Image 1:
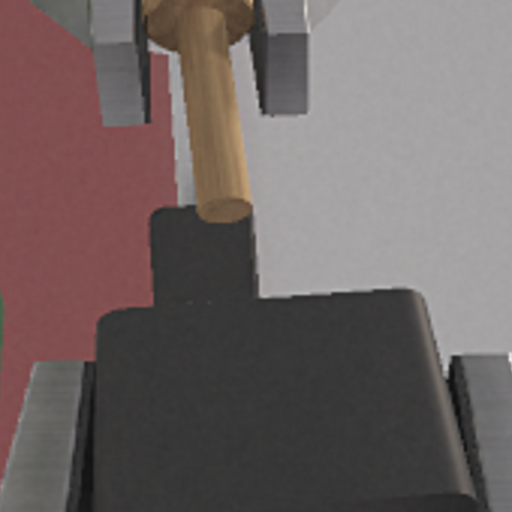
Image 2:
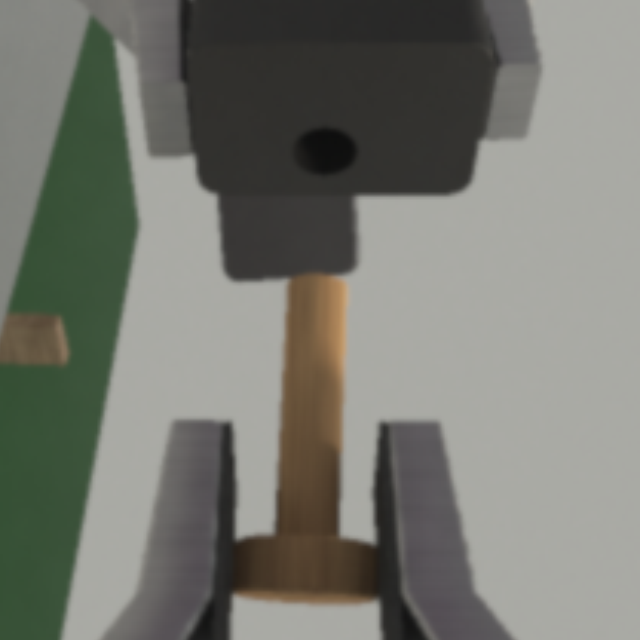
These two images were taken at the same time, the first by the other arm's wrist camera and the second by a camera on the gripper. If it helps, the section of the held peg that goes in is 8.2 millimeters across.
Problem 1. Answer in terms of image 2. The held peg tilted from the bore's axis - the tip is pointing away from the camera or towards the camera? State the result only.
Towards

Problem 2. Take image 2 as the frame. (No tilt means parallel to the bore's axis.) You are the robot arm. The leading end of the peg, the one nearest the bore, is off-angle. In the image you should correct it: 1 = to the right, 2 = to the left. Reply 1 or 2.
2

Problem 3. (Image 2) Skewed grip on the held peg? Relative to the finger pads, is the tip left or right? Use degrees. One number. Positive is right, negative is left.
3

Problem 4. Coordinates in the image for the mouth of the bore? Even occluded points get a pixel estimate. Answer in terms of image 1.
[249, 345]

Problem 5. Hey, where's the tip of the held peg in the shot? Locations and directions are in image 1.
[225, 210]

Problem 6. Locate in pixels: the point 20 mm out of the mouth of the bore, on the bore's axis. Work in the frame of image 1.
[238, 238]

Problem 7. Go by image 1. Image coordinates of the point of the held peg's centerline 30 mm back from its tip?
[203, 47]

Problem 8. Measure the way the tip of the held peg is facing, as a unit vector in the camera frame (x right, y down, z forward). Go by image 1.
[0.14, 0.90, -0.41]

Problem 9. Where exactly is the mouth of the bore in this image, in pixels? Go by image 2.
[324, 152]

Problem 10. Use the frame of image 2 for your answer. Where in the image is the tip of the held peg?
[317, 285]

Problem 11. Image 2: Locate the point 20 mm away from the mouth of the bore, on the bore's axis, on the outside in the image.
[327, 252]

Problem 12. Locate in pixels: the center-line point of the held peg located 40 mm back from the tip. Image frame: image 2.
[304, 587]

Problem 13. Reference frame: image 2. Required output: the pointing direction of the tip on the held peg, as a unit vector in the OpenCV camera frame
[0.05, -0.94, 0.34]

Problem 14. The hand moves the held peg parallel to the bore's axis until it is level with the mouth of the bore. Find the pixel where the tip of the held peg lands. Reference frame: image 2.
[314, 151]

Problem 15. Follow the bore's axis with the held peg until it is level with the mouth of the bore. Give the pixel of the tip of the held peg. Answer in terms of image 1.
[238, 346]
